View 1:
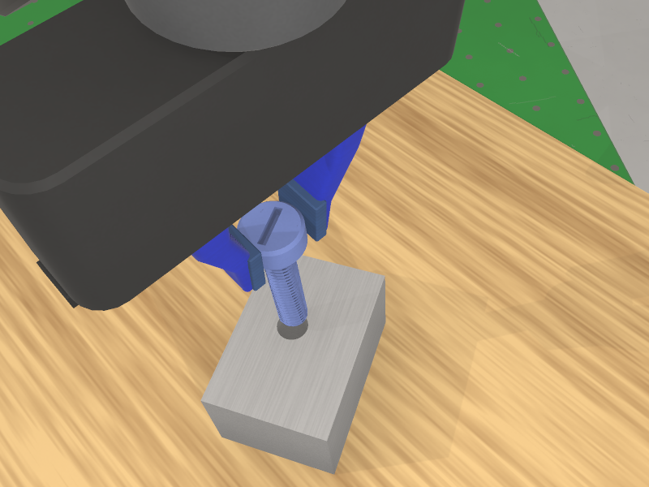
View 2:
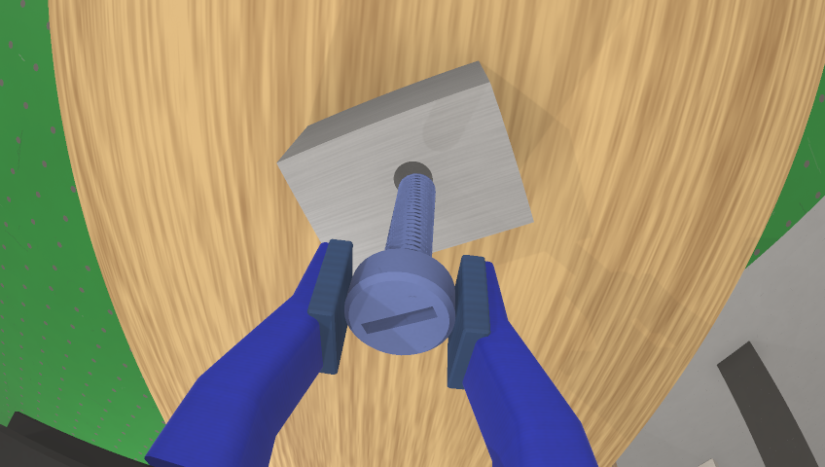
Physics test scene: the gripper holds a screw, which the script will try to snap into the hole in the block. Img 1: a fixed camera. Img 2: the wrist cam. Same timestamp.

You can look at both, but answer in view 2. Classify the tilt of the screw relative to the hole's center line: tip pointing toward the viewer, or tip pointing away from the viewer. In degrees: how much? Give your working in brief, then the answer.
Tip at (417, 189)
50 mm back along its center line: (403, 289)
If it were straight, that would be at (406, 290)
The difference has a component of 0.0 px toward the viewer
At about 3.55 px/mm, that's 0.0 / 3.55 = 0.0 mm
Its back end leans asin(0.0 / 50) = 0° that way
Final answer: 0 degrees
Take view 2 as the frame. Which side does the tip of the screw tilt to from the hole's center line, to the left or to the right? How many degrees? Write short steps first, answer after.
Tip at (417, 189)
50 mm back along its center line: (403, 289)
If it were straight, that would be at (406, 290)
The difference has a component of 3.6 px to the left
At about 4.57 px/mm, that's 3.6 / 4.57 = 0.8 mm
Its back end leans asin(0.8 / 50) = 1° that way, so its tip points to the right
Final answer: Right, 1 degree
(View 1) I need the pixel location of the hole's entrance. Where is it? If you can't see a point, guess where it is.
(292, 325)
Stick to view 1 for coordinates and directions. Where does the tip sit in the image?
(293, 314)
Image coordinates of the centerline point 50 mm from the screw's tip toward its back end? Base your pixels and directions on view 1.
(274, 243)
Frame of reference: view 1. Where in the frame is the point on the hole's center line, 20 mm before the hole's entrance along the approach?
(286, 300)
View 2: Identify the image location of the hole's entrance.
(413, 179)
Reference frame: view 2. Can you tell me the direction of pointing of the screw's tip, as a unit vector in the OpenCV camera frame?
[0.07, -0.53, 0.84]
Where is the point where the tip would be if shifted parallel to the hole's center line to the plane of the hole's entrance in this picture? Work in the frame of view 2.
(418, 180)
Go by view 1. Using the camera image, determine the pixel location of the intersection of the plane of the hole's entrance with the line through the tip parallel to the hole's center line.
(295, 322)
